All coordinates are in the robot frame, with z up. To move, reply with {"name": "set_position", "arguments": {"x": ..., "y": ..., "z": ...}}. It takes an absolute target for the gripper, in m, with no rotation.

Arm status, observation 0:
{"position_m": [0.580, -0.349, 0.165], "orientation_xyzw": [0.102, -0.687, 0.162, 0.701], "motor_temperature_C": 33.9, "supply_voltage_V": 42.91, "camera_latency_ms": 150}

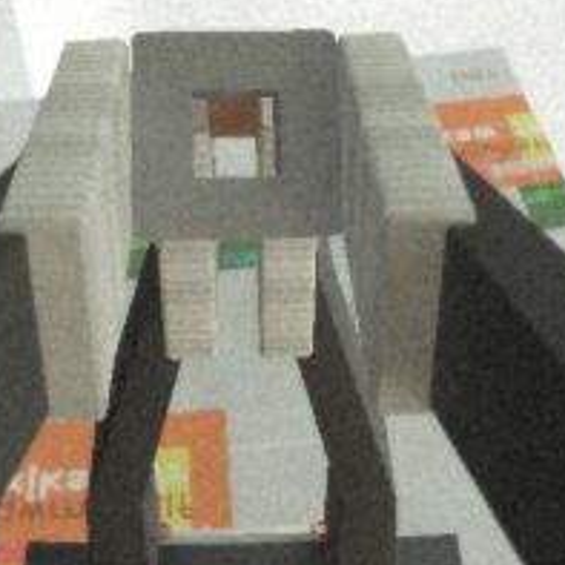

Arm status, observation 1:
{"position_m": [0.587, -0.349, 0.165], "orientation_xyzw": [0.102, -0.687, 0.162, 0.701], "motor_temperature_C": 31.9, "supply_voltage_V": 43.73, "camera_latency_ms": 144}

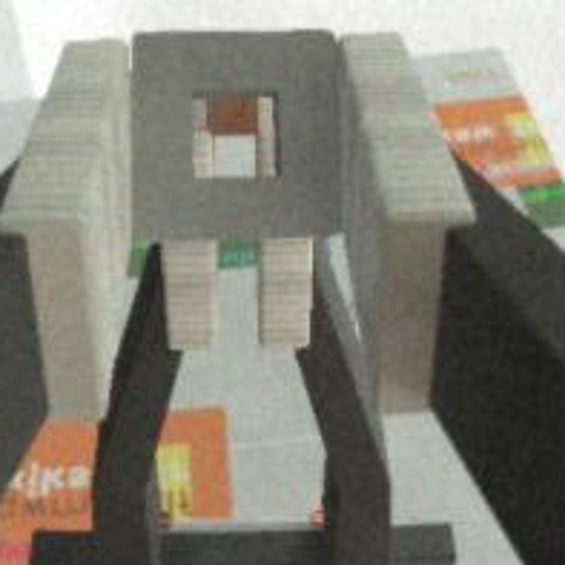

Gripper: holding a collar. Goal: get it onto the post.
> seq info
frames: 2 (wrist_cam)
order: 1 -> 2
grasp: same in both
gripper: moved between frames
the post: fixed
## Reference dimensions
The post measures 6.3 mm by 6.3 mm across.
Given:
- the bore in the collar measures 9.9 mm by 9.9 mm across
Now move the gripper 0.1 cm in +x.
{"name": "set_position", "arguments": {"x": 0.588, "y": -0.349, "z": 0.165}}

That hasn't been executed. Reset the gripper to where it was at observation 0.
{"name": "set_position", "arguments": {"x": 0.580, "y": -0.349, "z": 0.165}}
